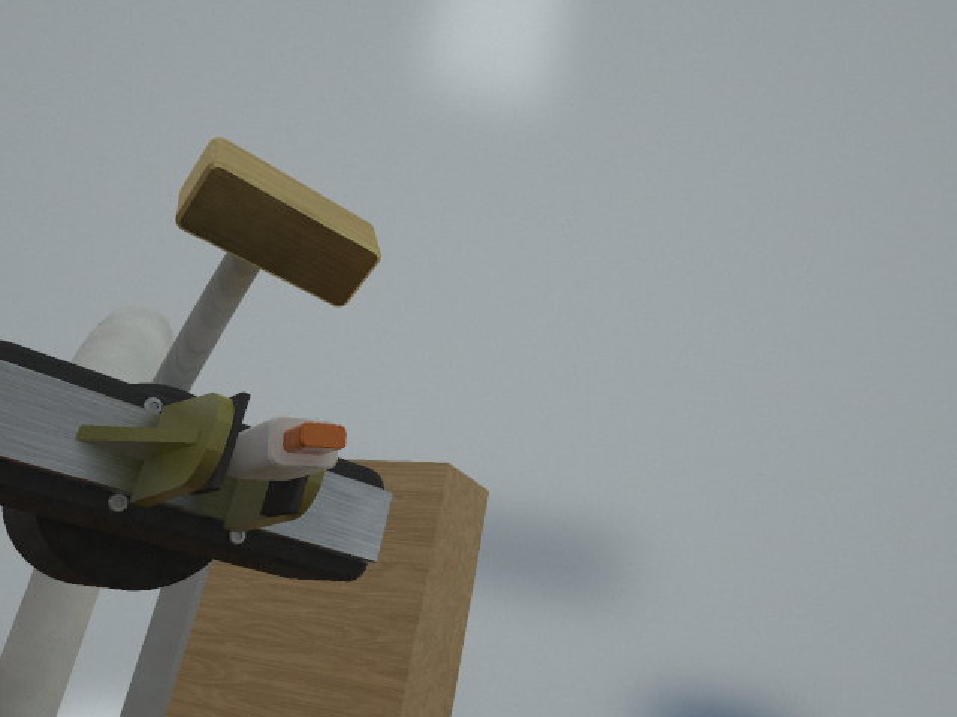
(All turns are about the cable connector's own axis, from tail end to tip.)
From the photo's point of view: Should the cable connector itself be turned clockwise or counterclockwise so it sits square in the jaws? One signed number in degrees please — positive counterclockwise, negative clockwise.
-14

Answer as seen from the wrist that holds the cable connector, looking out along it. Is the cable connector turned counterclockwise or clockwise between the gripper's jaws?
Clockwise

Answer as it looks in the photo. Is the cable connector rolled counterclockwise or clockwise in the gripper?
Counterclockwise

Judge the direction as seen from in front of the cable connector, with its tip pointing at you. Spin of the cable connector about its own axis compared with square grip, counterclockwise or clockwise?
Counterclockwise
